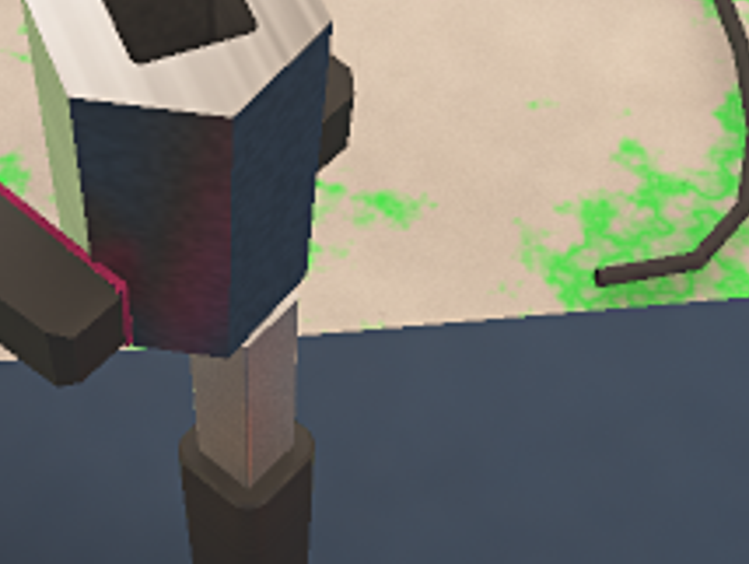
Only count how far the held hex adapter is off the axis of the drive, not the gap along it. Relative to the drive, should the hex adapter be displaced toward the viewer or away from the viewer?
Away from the viewer
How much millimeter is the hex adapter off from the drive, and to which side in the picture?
5.7 mm to the left
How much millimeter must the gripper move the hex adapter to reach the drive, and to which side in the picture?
5.7 mm to the right
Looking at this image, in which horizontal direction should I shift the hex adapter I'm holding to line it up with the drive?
To the right.
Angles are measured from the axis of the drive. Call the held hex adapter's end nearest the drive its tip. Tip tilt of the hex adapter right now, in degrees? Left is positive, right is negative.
+2°
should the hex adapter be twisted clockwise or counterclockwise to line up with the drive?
counterclockwise
